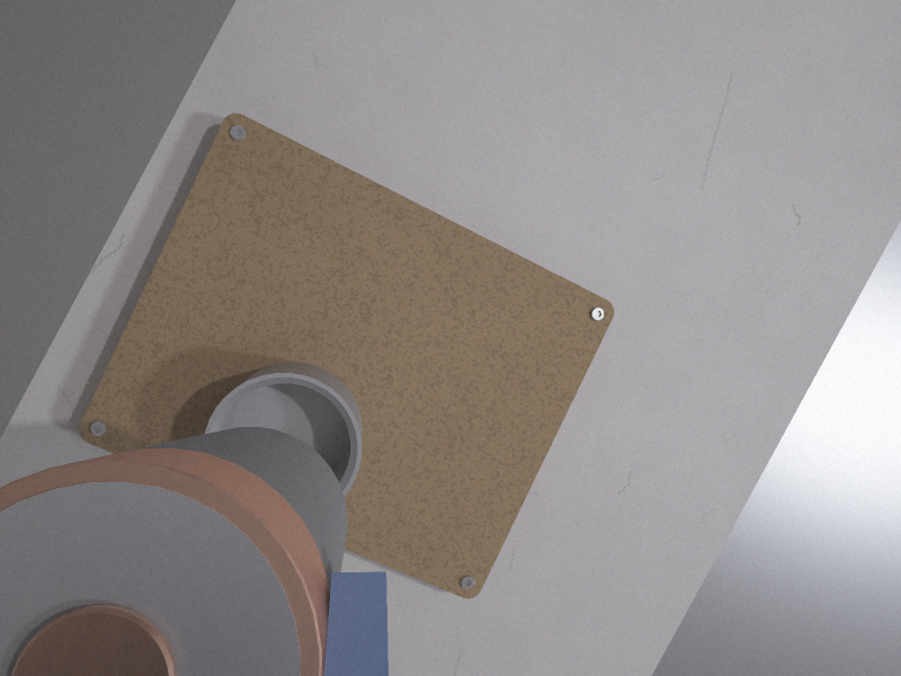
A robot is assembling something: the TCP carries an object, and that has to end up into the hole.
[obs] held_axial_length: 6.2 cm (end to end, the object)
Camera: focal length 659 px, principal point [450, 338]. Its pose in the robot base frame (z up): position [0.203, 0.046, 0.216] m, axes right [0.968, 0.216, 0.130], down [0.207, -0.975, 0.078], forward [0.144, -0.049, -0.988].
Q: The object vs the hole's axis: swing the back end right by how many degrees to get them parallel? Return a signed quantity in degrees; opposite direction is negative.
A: 0.4
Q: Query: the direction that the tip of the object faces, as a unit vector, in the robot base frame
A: [0.04, -0.16, -0.99]
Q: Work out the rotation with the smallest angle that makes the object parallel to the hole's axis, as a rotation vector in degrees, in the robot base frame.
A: [9, 3, 0]
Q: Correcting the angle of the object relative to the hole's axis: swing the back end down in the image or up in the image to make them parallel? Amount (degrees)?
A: Down, 9.7 degrees
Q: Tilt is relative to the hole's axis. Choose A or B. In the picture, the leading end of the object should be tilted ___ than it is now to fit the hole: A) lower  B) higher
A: B
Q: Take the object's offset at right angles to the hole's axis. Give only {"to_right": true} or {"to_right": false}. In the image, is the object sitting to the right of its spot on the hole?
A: {"to_right": true}
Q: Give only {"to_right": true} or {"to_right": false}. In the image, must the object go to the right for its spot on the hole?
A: {"to_right": false}
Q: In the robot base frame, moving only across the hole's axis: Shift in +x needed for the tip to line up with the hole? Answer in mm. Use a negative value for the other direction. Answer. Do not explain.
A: -1.3
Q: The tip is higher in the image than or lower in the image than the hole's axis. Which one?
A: Higher
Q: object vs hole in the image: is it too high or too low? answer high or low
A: high
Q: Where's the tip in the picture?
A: [247, 526]
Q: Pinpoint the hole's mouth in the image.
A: [283, 449]
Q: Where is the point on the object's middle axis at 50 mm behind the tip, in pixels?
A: [147, 631]
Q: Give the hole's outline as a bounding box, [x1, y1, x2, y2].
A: [215, 384, 350, 514]
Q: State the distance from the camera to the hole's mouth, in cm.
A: 18.4 cm
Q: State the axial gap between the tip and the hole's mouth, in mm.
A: 67.4 mm
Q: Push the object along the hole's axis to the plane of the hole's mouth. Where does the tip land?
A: [291, 435]
